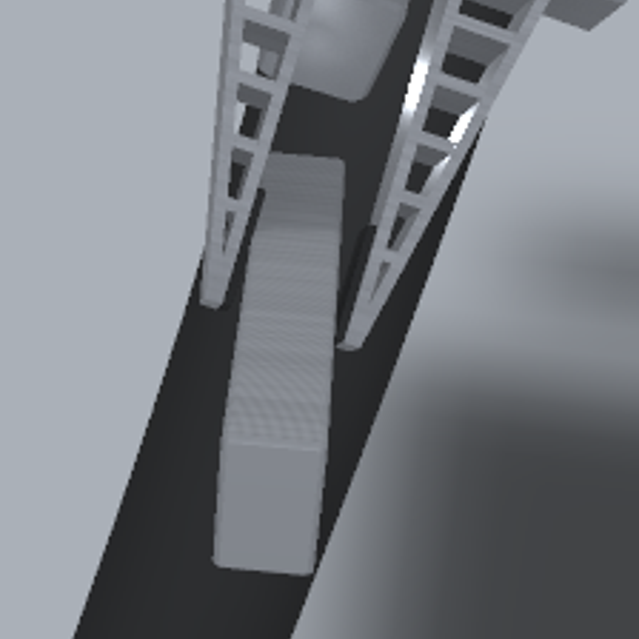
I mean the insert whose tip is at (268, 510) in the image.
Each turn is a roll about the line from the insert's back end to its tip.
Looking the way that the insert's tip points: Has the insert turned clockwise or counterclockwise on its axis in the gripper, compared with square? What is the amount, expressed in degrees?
Clockwise, 14°
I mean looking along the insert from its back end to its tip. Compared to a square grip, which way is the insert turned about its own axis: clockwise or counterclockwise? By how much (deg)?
Clockwise, 14°
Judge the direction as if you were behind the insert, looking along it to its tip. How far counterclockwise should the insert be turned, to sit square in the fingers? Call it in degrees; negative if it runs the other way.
14
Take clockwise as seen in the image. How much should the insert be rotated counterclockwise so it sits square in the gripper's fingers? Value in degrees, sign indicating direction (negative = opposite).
-14
